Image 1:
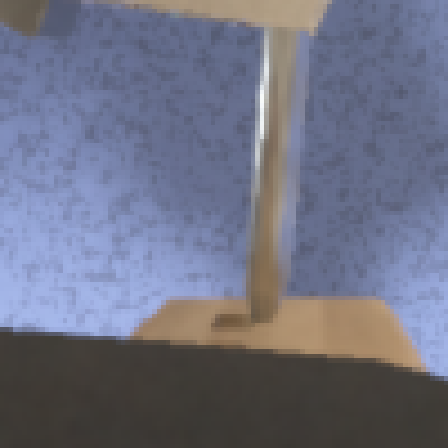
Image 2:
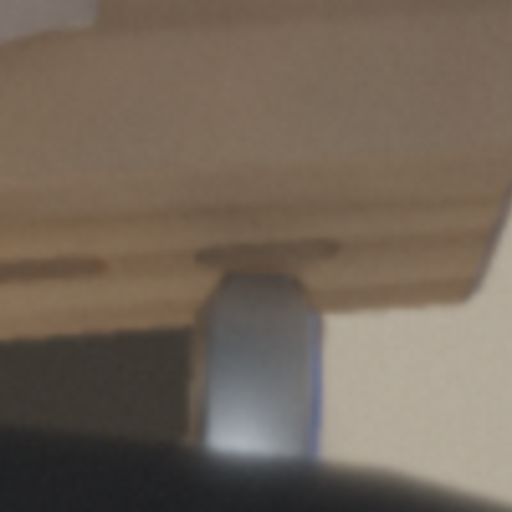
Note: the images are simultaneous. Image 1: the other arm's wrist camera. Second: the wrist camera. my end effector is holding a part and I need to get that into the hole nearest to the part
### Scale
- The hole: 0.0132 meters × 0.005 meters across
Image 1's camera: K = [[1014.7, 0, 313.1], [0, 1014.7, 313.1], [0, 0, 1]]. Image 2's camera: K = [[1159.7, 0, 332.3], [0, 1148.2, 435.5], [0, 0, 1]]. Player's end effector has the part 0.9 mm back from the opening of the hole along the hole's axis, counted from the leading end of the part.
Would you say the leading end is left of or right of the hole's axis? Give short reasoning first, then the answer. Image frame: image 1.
Leading end at (265, 314), hole at (234, 320)
Gap along the axis ≈ 0.9 mm
Pushed straight in, it lands at (265, 321)
Its miss has a component of 30.6 px right
Scale that way ≈ 8.75 px/mm
Offset = 30.6 / 8.75 = 3.5 mm
So: Right

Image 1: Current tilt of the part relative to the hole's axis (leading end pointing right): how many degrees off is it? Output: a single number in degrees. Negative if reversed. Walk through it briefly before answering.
Leading end at (265, 314)
20 mm back along its center line: (279, 137)
If it were straight, that would be at (264, 136)
The difference has a component of 15.4 px right
At about 9.09 px/mm, that's 15.4 / 9.09 = 1.7 mm
Its tail end leans asin(1.7 / 20) = 5° that way, so its leading end points left
So: -5

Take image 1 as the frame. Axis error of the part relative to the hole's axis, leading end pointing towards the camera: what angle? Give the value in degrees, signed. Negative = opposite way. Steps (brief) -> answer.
If it were straight, the part would be seen about 82° from end-on
It's seen about 75° from end-on
Its tail end leans 82 - 75 = 7° closer to the camera, so its leading end points farther from the camera
So: -7

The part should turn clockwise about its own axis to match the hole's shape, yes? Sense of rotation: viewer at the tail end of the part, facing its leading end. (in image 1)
No
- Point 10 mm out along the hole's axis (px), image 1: (233, 233)
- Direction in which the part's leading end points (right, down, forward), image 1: [-0.09, 0.96, 0.25]
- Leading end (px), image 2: (261, 276)
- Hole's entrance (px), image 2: (267, 253)
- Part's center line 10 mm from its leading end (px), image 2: (257, 380)
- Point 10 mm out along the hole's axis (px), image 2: (275, 356)
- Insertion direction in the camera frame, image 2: [-0.09, -0.97, 0.24]
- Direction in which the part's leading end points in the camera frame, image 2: [0.03, -0.99, 0.15]
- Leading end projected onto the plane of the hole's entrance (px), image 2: (260, 268)

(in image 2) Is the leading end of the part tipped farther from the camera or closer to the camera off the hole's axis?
Closer

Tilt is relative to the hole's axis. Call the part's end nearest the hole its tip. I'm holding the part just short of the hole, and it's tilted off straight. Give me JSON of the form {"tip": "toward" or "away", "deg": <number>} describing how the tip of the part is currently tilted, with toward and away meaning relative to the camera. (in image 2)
{"tip": "toward", "deg": 5}

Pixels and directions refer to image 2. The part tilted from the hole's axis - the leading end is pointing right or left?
Right

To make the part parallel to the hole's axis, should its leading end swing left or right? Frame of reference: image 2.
Left
